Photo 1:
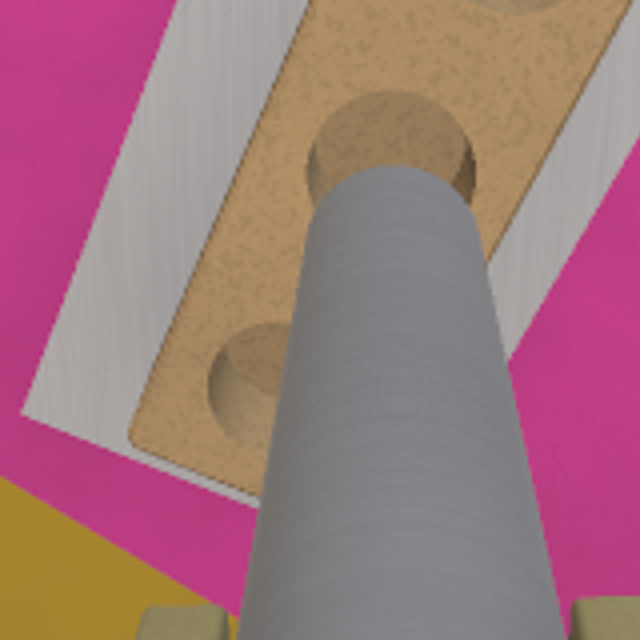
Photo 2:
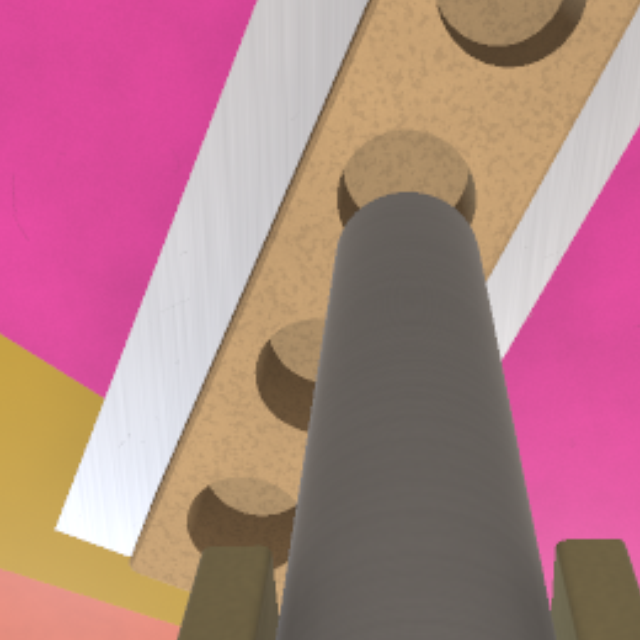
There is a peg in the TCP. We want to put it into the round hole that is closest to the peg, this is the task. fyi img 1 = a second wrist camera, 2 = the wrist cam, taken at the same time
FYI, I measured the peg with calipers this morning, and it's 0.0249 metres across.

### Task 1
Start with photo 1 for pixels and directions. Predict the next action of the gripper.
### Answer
It's lined up and straight, so guide it straight in.
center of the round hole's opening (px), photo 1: [391, 177]
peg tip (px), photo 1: [393, 253]
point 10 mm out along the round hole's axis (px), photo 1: [391, 195]
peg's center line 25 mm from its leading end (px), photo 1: [394, 319]
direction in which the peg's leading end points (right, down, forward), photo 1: [-0.01, -0.49, 0.87]
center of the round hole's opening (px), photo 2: [406, 200]
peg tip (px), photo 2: [407, 263]
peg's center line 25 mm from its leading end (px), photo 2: [409, 322]
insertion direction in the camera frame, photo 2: [-0.02, -0.50, 0.87]
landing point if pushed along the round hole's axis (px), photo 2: [406, 200]
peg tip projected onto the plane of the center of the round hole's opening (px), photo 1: [391, 177]
